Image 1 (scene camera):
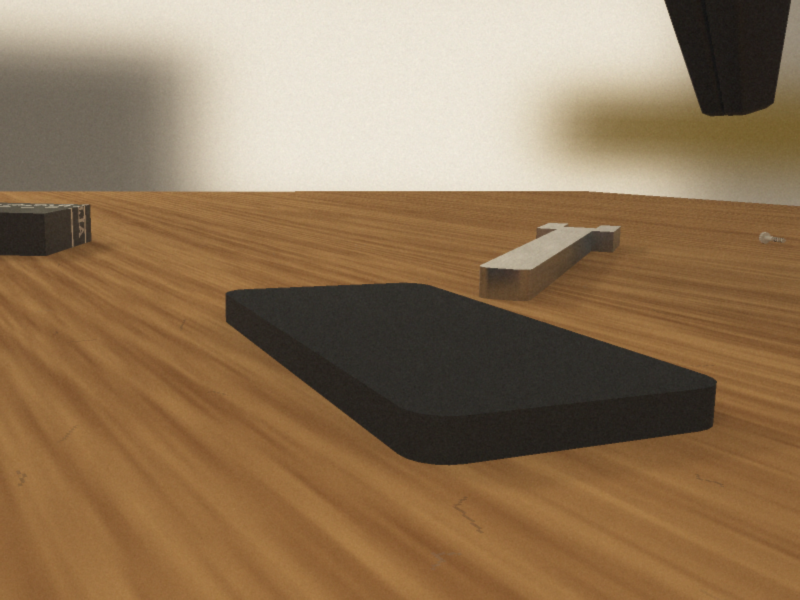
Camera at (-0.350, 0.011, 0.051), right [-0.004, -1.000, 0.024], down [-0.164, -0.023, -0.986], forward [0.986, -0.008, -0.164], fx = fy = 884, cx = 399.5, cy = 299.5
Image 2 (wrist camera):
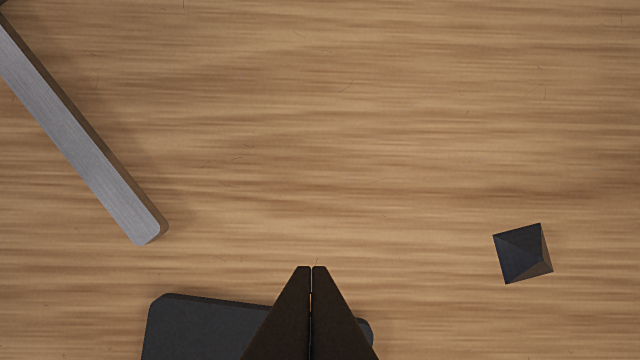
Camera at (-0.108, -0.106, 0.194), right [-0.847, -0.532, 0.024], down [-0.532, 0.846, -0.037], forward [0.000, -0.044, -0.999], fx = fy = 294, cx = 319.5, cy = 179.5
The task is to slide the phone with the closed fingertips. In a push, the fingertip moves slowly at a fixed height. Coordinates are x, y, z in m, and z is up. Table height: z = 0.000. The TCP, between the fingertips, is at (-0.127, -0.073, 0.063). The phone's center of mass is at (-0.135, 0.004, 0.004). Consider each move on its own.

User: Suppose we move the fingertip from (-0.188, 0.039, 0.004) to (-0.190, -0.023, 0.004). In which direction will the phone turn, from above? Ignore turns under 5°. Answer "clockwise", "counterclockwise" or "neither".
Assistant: counterclockwise

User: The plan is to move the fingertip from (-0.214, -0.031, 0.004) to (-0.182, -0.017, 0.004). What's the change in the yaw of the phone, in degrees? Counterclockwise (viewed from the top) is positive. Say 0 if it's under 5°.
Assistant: 0

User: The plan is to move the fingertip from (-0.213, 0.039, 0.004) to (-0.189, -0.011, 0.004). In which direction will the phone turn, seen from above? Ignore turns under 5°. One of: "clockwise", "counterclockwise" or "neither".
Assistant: counterclockwise

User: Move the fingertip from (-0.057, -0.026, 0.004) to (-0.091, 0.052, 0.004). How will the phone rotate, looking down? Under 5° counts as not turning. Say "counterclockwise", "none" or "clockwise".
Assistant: counterclockwise

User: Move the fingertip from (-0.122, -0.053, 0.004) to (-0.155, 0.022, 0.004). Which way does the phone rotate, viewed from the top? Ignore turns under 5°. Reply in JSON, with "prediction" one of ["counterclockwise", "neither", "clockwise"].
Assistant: {"prediction": "clockwise"}

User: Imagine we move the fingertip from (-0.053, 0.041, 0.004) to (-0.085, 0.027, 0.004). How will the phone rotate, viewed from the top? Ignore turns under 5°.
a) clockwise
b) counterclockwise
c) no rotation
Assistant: c

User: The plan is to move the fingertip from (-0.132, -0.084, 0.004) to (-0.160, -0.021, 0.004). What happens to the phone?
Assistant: It slides, and turns clockwise by about 20° (seen from above).

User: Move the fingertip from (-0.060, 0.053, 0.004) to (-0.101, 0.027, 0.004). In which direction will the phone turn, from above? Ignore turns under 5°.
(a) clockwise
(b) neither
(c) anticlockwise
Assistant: b

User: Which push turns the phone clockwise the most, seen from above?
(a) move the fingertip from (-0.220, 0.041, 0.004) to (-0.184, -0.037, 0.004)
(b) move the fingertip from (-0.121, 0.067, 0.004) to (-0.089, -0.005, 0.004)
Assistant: (b)
